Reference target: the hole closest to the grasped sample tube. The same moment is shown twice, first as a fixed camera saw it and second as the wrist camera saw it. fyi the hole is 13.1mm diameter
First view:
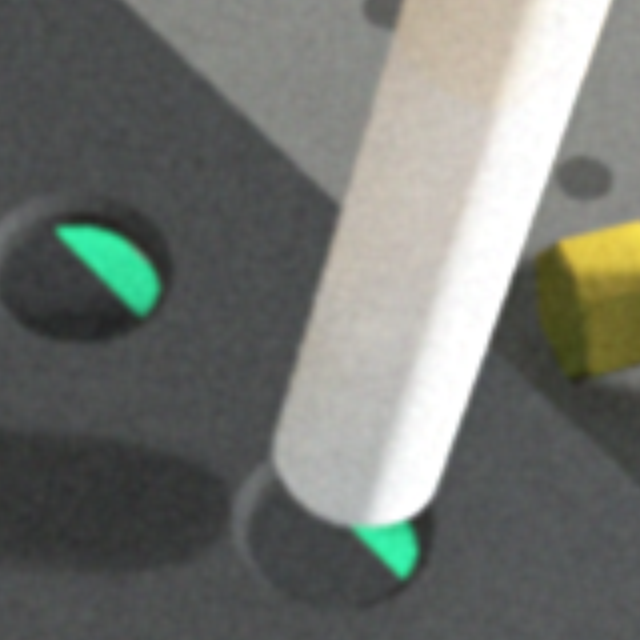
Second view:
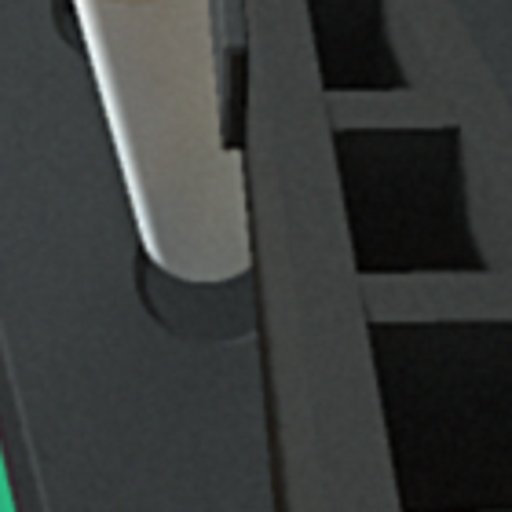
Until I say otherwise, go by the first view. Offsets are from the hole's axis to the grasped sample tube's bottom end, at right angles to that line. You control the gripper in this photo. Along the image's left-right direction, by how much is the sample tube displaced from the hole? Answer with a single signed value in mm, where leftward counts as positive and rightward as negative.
-0.8 mm
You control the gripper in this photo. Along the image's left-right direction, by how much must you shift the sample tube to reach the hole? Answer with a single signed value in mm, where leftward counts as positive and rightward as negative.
+0.8 mm
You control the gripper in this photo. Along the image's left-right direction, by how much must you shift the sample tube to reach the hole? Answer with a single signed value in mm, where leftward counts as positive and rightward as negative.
+0.8 mm
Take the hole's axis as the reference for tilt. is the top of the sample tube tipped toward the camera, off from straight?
no
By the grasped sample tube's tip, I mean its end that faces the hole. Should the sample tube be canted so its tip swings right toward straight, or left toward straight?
Right
